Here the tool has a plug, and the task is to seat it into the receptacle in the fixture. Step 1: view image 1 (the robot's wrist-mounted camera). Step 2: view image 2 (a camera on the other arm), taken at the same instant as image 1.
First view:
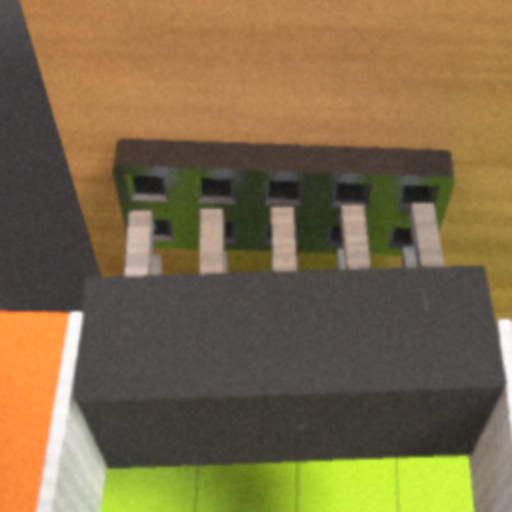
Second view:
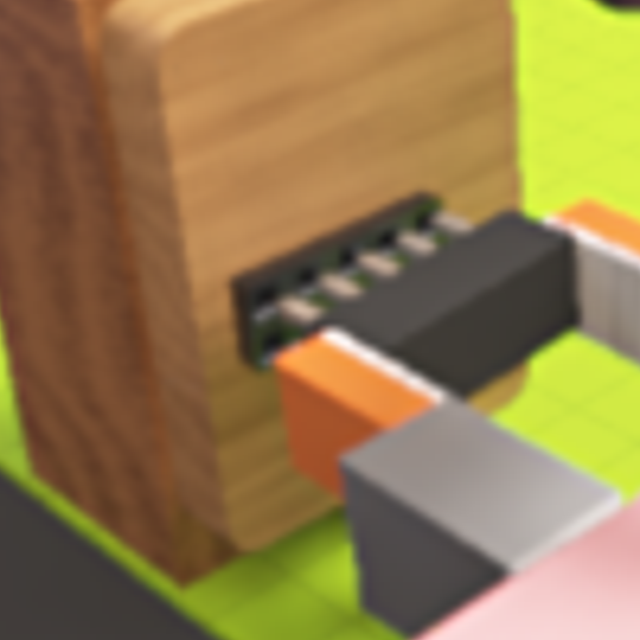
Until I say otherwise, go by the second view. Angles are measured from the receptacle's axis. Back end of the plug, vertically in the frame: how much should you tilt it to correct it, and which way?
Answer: 3°, down
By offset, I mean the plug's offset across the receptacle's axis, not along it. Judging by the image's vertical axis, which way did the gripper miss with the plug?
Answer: Up
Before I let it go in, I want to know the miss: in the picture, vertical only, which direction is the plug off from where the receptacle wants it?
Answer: Up
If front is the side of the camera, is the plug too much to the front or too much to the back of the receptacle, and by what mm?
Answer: Too much to the front, 1 mm.
